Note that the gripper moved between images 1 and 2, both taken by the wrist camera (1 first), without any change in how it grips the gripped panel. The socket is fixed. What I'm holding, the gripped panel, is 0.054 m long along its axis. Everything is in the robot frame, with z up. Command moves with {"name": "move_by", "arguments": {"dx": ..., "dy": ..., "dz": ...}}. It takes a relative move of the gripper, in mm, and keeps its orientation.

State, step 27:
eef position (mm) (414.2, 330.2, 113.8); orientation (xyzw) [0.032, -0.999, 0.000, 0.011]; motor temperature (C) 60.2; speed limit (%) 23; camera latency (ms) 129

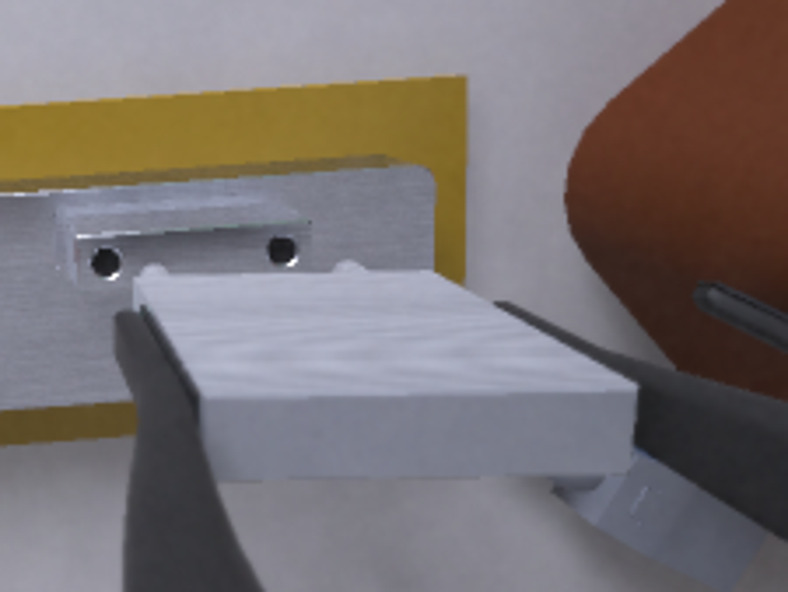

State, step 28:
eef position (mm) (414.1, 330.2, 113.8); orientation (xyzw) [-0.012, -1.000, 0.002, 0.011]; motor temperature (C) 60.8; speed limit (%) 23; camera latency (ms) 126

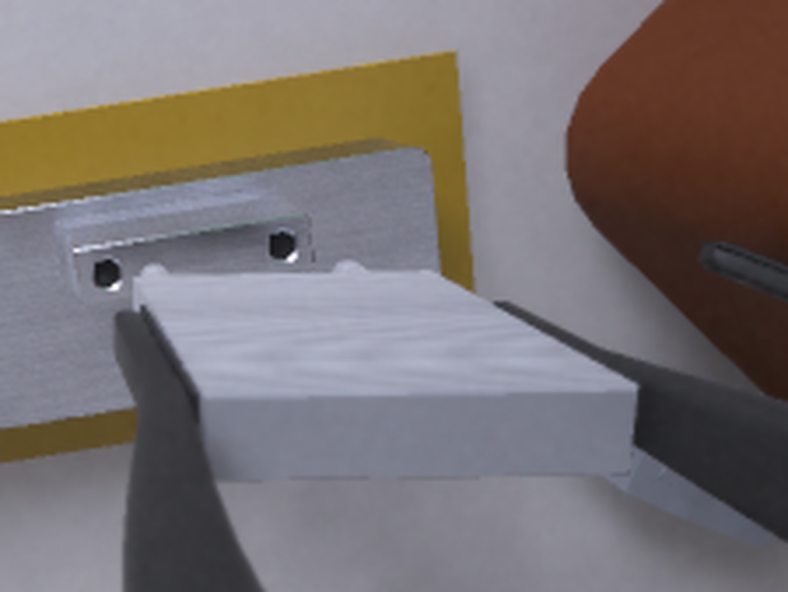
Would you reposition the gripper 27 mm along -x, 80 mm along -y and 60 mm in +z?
{"name": "move_by", "arguments": {"dx": -27.0, "dy": -80.0, "dz": 60.0}}
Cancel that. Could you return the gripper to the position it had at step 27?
{"name": "move_by", "arguments": {"dx": 0.1, "dy": 0.0, "dz": 0.0}}
